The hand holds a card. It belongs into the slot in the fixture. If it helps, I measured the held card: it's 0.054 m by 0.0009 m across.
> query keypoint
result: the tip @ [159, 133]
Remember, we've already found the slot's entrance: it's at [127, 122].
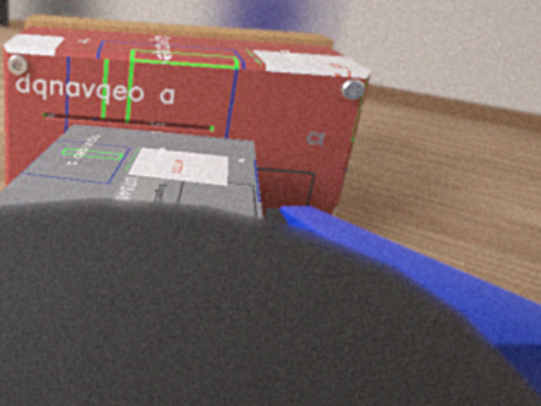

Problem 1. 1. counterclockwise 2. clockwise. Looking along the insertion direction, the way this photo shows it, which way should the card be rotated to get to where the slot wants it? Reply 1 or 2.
2
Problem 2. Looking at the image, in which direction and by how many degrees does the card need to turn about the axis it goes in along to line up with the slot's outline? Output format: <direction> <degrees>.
clockwise 3
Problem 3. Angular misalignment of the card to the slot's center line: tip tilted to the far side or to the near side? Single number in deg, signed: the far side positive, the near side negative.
4
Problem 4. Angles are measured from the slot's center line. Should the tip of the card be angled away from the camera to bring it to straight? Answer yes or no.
no
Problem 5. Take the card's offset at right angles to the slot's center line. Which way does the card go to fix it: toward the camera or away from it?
Away from the camera, 1.2 mm.
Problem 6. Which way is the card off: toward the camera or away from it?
Toward the camera, 1.2 mm.
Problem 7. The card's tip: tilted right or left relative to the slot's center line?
right
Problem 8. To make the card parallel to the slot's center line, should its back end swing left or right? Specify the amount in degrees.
right, 10°
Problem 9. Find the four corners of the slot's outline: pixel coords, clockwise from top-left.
[48, 114], [208, 127], [207, 130], [48, 117]
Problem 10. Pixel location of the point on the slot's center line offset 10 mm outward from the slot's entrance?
[126, 133]
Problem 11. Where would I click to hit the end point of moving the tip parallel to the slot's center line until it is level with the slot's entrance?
[158, 119]
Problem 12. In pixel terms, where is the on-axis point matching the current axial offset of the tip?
[125, 136]
